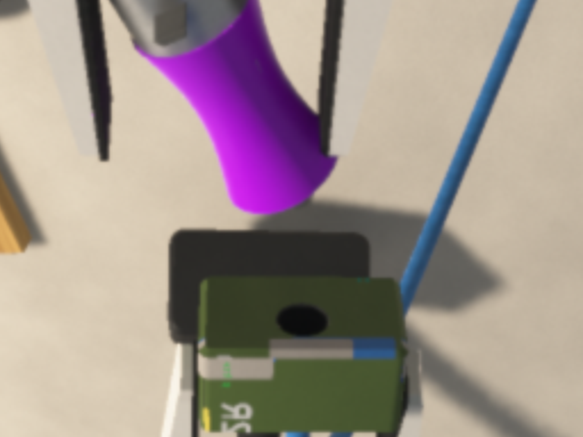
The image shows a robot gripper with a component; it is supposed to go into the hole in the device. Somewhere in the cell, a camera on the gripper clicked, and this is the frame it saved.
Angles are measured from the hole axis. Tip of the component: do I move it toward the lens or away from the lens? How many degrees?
Toward the lens, 13°

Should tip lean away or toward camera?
toward

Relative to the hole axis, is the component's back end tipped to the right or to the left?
Left

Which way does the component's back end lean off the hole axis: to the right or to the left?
Left

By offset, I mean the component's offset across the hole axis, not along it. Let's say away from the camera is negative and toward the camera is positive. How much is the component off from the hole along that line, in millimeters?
+5.7 mm

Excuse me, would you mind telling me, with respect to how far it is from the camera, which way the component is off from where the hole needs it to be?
Too near the camera
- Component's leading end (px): (299, 197)
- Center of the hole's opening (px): (302, 319)
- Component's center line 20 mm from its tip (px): (237, 87)
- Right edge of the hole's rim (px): (327, 320)
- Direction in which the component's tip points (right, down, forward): [0.43, 0.47, 0.77]

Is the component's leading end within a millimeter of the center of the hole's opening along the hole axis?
No
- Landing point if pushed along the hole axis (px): (293, 343)
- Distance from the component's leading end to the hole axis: 5.9 mm
